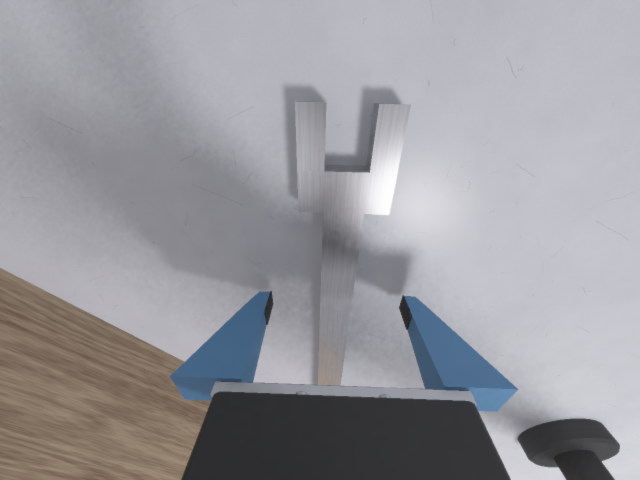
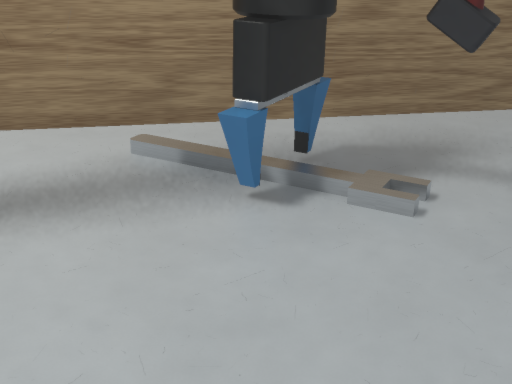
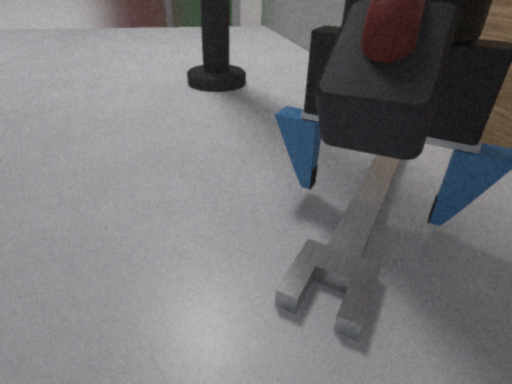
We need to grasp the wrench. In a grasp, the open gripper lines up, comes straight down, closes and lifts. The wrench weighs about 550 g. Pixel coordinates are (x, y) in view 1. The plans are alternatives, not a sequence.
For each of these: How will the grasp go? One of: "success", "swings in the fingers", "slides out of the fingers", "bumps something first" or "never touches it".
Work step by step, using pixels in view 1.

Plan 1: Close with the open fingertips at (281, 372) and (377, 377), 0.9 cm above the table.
Way in: clear.
The fingers overlap it by 0.3 cm from their tips.
Width at the pads: 2.0 cm
Once gripped, the pads press on it head-on.
Weight: about 550 g
Center of mass: (335, 296), 9.5 cm horizontally from the middle of where it's gripped
That's more twist than the pads can resist.
Answer: swings in the fingers

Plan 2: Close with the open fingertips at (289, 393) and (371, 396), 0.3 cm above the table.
Way in: clear.
Between the pads: nothing. They close 0.4 cm to the side of it.
Answer: never touches it

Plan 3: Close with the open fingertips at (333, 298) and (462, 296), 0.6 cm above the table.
Way in: a finger hits the wrench at (333, 299).
Answer: bumps something first

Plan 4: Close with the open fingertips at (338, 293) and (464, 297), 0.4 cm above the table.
Way in: a finger hits the wrench at (339, 296).
Answer: bumps something first
